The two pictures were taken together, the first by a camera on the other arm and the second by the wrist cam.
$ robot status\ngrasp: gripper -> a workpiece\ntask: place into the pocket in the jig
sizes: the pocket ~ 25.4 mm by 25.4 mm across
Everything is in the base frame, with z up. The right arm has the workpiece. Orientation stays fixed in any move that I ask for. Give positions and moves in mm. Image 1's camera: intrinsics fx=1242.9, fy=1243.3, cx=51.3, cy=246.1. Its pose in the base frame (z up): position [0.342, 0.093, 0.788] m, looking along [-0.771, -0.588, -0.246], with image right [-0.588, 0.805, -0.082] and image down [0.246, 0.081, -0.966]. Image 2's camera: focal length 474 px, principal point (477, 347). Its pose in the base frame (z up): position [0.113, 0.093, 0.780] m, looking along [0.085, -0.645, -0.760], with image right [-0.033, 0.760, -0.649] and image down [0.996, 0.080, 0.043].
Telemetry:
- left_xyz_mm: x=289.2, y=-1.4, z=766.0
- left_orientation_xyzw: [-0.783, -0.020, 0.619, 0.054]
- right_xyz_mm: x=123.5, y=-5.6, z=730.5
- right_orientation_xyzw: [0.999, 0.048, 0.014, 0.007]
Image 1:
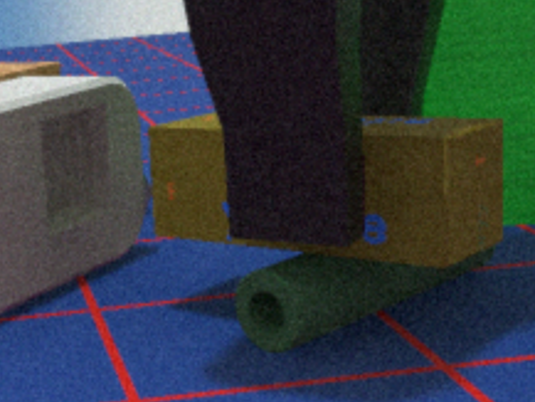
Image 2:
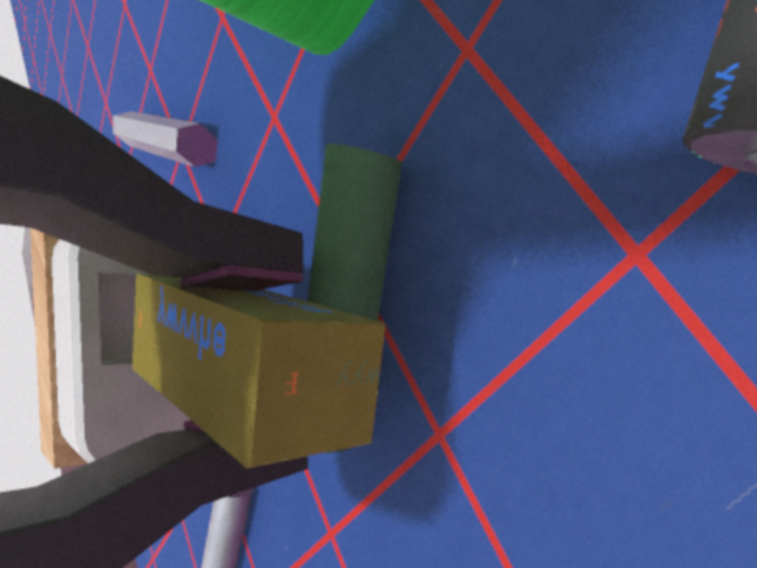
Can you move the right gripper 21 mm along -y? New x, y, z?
x=123.5, y=-26.6, z=730.5
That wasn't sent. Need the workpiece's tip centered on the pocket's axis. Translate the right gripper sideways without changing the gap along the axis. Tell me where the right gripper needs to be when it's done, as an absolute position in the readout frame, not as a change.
x=123.7, y=-5.6, z=730.3
